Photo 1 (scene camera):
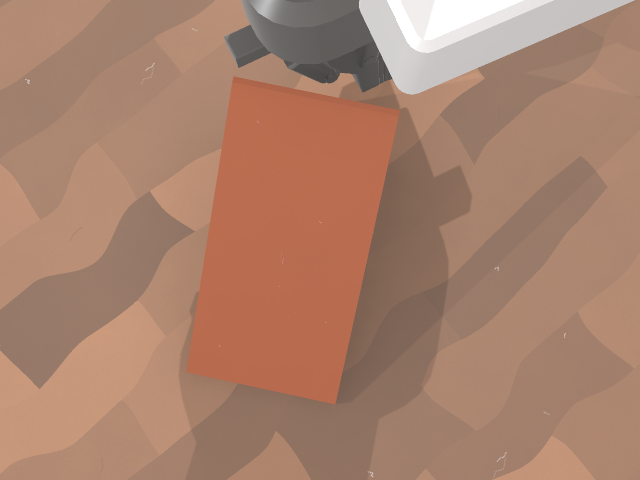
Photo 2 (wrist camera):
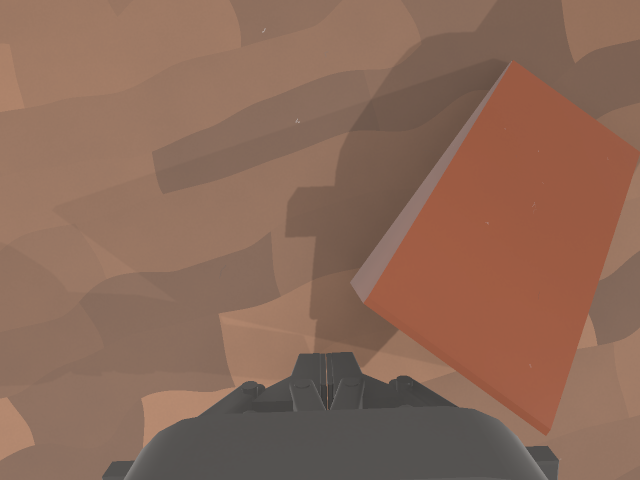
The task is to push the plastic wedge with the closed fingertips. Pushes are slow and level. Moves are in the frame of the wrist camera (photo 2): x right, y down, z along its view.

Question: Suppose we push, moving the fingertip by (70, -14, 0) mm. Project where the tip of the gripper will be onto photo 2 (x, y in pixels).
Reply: (529, 333)

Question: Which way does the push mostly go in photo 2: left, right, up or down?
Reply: right

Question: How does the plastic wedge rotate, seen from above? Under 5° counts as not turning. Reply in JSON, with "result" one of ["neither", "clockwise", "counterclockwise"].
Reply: {"result": "counterclockwise"}

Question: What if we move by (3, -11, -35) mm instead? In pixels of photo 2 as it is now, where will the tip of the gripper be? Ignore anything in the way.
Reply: (339, 372)
